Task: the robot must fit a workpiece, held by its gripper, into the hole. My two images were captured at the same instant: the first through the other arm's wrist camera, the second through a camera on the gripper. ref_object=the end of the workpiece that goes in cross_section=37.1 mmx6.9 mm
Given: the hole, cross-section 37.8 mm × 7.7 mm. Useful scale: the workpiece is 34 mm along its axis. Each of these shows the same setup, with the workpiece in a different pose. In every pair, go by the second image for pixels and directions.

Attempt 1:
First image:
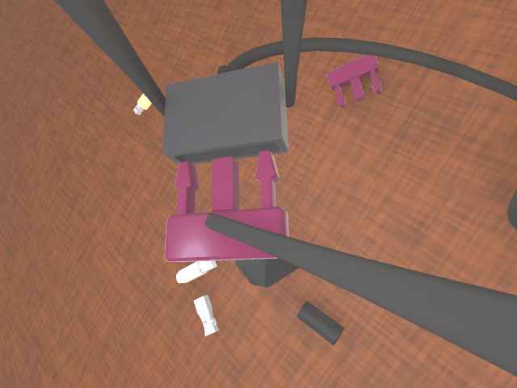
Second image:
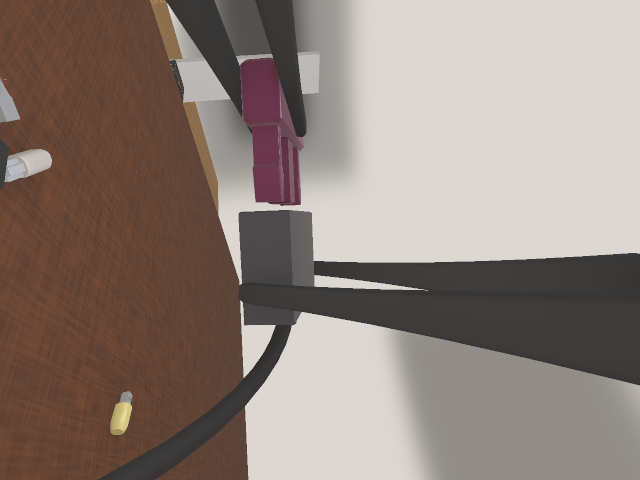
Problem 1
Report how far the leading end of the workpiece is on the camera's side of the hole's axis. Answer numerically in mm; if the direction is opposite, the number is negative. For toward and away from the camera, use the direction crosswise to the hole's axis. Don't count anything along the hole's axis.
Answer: 0
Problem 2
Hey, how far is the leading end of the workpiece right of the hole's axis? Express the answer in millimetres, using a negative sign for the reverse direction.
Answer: 0
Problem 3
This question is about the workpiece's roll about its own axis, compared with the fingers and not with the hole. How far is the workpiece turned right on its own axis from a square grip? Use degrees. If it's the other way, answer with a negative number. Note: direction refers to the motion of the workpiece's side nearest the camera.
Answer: 0
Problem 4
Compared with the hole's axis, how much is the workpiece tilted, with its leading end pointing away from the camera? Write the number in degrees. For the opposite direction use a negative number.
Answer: 0
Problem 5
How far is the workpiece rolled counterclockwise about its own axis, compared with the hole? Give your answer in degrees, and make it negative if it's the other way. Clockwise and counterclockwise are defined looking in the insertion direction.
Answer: 0
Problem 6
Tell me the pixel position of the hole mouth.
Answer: [281, 211]

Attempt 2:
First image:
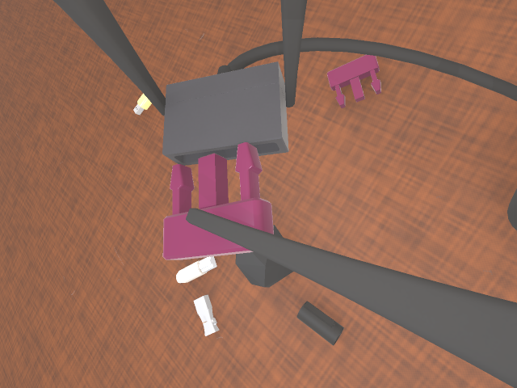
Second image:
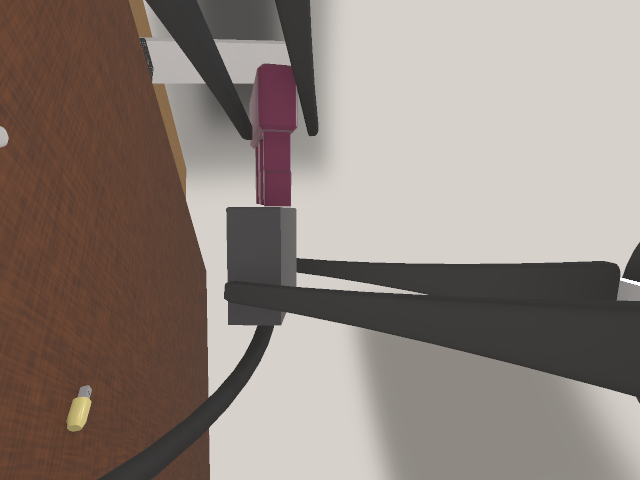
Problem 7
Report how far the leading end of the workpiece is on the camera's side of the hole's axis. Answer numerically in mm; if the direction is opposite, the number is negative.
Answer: -5
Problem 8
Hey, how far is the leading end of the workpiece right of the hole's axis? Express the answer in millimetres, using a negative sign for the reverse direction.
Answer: 1
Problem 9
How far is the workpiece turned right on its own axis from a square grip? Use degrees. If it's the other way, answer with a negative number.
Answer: 20
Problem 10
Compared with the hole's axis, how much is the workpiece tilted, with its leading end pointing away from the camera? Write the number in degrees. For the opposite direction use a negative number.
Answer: 2
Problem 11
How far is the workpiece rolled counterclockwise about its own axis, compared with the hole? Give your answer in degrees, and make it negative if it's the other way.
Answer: 15
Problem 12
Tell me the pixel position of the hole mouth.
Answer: [268, 207]
